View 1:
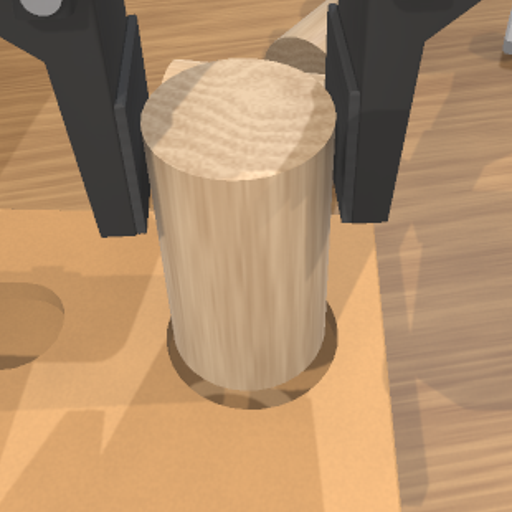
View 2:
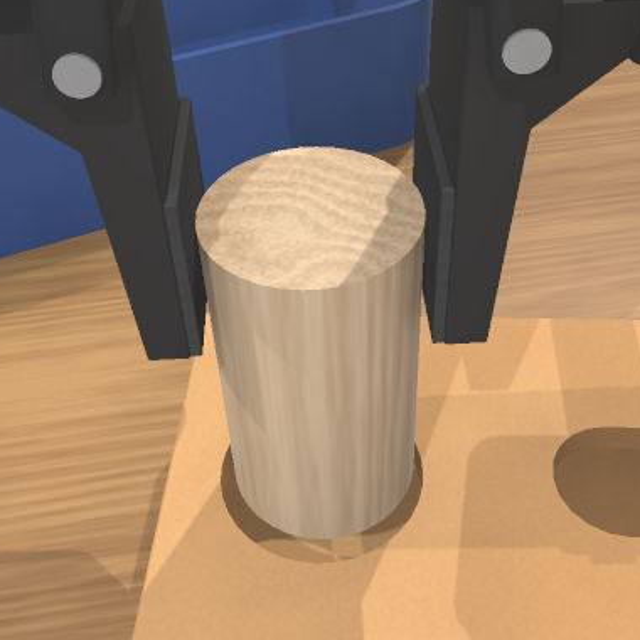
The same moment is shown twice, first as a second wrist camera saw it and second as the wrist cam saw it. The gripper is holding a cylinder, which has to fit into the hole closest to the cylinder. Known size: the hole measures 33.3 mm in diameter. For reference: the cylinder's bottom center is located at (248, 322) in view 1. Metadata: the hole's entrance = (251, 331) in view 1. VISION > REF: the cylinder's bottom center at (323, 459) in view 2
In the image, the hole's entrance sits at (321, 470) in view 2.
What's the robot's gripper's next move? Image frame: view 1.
It's lined up and straight, so push it straight in.
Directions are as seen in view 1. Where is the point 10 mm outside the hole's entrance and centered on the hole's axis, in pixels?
(250, 298)
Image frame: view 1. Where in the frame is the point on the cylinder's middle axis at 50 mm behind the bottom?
(238, 119)
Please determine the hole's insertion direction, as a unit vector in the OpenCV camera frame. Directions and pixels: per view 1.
[0.04, 0.77, 0.64]
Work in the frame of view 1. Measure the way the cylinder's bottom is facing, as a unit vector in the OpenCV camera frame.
[0.04, 0.77, 0.64]
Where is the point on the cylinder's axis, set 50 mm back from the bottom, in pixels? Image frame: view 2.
(310, 218)
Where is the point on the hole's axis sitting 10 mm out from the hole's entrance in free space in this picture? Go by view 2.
(319, 432)
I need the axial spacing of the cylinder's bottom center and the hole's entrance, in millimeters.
2.9 mm
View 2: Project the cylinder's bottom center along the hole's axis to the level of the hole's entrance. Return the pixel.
(324, 469)
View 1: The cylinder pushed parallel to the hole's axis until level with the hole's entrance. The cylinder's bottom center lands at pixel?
(249, 331)
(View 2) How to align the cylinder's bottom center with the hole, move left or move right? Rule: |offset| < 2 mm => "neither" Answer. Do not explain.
neither
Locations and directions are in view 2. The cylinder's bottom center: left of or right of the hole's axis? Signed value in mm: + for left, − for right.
-0.5
